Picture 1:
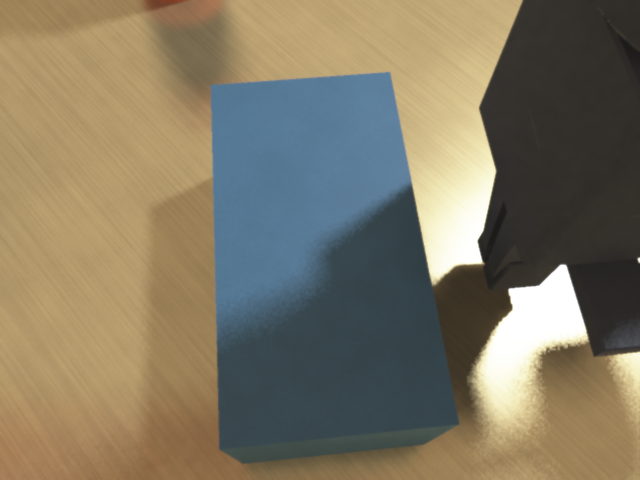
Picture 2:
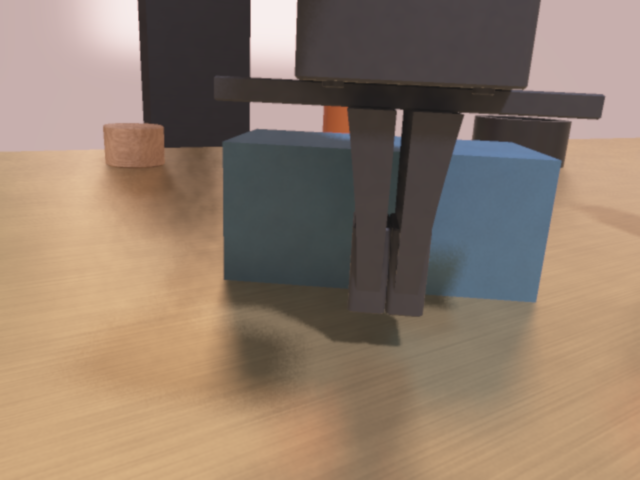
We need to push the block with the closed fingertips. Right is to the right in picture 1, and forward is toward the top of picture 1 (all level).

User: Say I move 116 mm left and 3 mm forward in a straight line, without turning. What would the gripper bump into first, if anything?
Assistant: The block
